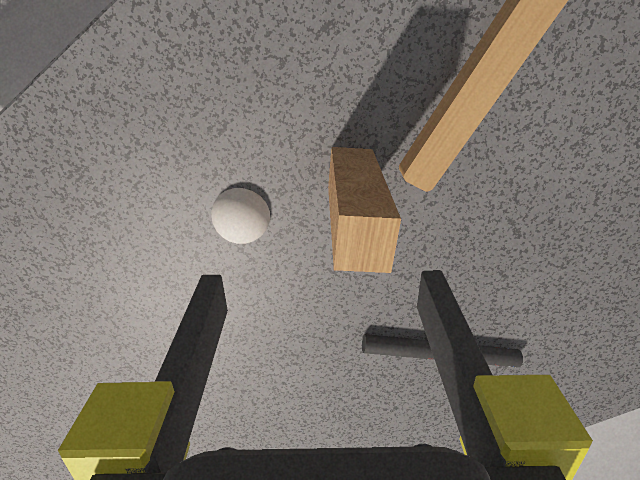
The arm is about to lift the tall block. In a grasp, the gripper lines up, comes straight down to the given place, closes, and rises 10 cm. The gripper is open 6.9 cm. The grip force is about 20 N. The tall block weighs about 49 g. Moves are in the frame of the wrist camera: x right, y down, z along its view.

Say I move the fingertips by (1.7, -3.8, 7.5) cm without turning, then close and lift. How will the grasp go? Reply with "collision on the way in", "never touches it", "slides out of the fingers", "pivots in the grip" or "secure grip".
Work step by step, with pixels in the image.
Open fingertips: (289, 204) and (414, 201)
Their height above the table: 6.0 cm
Way in: clear.
The fingers overlap it by 4.2 cm from their tips.
Width at the pads: 2.8 cm
Once gripped, the pads press on it head-on.
Weight: about 49 g
Center of mass: (356, 199), 0.2 cm horizontally from the middle of where it's gripped
The pads can hold that.
Answer: secure grip

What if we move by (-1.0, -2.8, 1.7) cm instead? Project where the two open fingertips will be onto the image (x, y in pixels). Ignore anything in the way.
(210, 215) and (381, 211)

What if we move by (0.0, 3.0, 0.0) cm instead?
(225, 376) and (418, 372)
